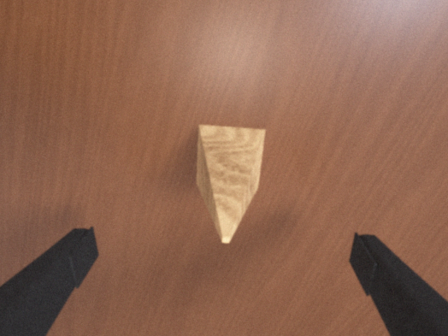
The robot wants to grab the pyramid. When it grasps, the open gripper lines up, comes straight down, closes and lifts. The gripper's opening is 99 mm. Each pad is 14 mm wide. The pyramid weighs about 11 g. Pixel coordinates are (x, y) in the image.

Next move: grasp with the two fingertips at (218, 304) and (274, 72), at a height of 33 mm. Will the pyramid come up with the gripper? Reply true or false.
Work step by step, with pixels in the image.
Way in: clear.
The fingers overlap it by 22 mm from their tips.
Width at the pads: 13 mm
Once gripped, the pads press on it about 15° from head-on.
Weight: about 11 g
Center of mass: (228, 172), 3 mm horizontally from the middle of where it's gripped
The pads can hold that.
Answer: true
